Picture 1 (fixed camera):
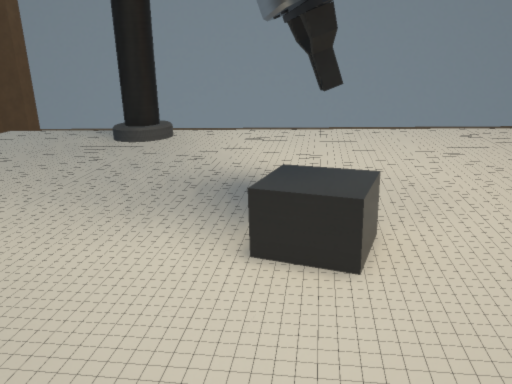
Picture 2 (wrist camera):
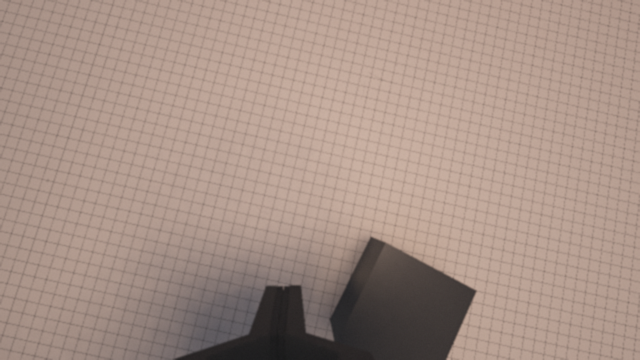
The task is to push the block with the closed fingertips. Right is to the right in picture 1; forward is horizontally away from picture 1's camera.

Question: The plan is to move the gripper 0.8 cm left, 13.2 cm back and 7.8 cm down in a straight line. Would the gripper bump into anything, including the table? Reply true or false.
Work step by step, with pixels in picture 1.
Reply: Path of the gripper's tip: (331, 86) to (358, 279)
Height above the table: 9.0 cm to 1.2 cm
After 9.0 cm, a finger hits the block at (336, 186).
Answer: true
